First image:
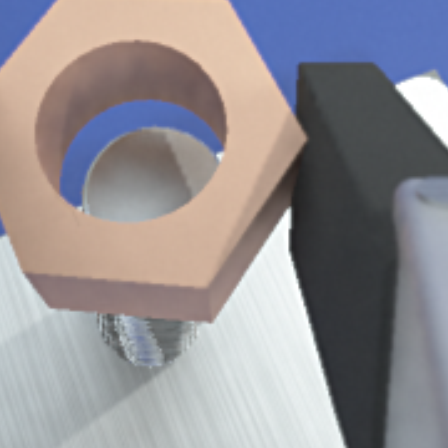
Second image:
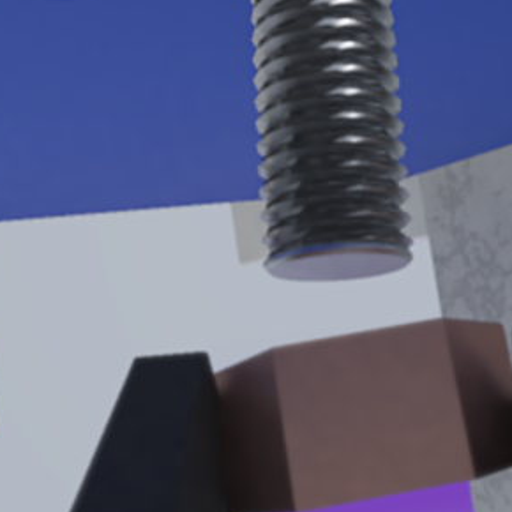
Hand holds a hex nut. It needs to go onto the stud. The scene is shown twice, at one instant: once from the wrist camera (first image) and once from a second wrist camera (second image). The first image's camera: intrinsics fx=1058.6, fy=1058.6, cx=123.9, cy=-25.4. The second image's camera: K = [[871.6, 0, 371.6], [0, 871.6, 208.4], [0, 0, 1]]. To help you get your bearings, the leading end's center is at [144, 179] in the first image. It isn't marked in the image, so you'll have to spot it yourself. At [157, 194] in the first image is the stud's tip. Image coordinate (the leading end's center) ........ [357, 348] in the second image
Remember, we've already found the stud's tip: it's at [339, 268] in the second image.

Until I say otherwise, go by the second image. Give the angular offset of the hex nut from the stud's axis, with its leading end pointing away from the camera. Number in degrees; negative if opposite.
0
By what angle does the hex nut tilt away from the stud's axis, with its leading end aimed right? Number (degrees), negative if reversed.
-6
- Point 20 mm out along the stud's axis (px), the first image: [160, 139]
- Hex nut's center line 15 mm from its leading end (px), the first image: [132, 134]
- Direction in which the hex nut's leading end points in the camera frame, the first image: [0.11, 0.49, 0.86]
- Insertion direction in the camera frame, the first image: [0.01, 0.49, 0.87]
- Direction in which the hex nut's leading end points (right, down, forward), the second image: [-0.18, -0.95, 0.26]
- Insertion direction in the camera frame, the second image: [-0.08, -0.96, 0.25]
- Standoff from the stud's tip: 10.5 mm
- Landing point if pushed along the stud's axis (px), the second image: [351, 265]
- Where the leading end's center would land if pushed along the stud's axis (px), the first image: [143, 205]
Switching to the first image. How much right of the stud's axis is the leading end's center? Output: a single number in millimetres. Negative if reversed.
-1.7
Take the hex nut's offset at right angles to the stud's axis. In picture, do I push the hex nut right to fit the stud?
Yes
